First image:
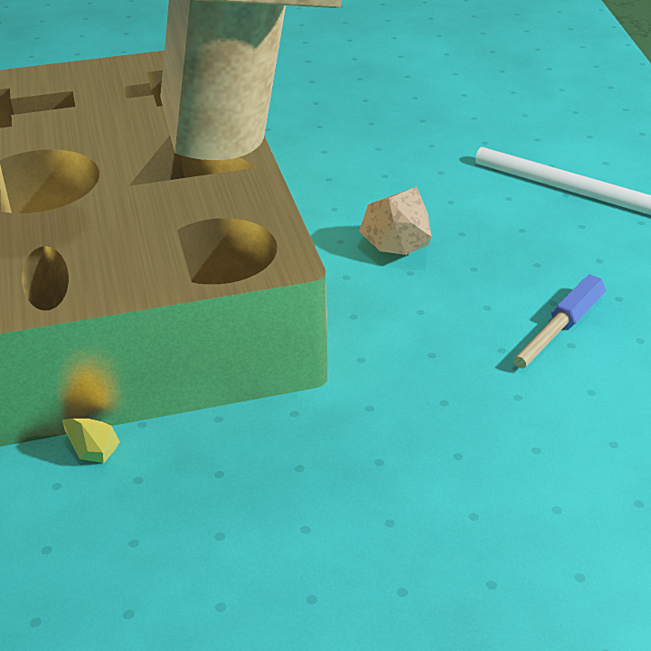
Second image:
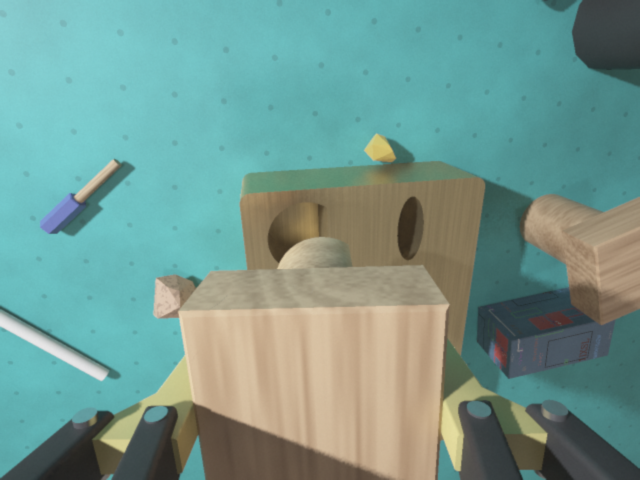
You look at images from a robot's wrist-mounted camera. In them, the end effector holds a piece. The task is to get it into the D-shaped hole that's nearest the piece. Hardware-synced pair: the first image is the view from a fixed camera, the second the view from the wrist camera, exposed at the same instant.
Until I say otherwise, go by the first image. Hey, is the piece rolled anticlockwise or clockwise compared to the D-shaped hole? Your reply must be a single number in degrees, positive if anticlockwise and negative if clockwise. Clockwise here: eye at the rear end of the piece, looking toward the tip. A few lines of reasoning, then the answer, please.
Across its tip, its midline runs from (153, 123) to (250, 125)
Matched to the D-shaped hole, that would run from (153, 123) to (250, 125)
So it's rolled about 0°
Final answer: 0

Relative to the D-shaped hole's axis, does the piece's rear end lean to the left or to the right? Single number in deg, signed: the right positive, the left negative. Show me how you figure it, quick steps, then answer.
Tip at (202, 124)
30 mm back along its center line: (212, 39)
If it were straight, that would be at (193, 35)
The difference has a component of 18.5 px to the right
At about 3.32 px/mm, that's 18.5 / 3.32 = 5.6 mm
Its rear end leans asin(5.6 / 30) = 11° that way, so its tip points to the left
Final answer: 11

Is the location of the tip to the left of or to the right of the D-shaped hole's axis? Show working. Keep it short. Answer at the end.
Tip at (202, 124), D-shaped hole at (218, 249)
Gap along the axis ≈ 48.5 mm
Pushed straight in, it lands at (215, 250)
Its miss has a component of 3.3 px to the left
Scale that way ≈ 2.88 px/mm
Offset = 3.3 / 2.88 = 1.1 mm
Final answer: left

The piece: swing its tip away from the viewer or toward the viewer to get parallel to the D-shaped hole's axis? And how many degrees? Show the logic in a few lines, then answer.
If it were straight, the piece would be seen about 63° from end-on
It's seen about 58° from end-on
Its rear end leans 63 - 58 = 5° toward the viewer, so its tip points away from the viewer
Final answer: toward, 5°
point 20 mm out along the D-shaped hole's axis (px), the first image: (213, 200)
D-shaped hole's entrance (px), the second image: (305, 238)
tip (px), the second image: (322, 281)
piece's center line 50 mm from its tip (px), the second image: (320, 347)
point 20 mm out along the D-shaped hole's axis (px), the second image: (310, 254)
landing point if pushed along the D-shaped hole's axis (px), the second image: (307, 238)
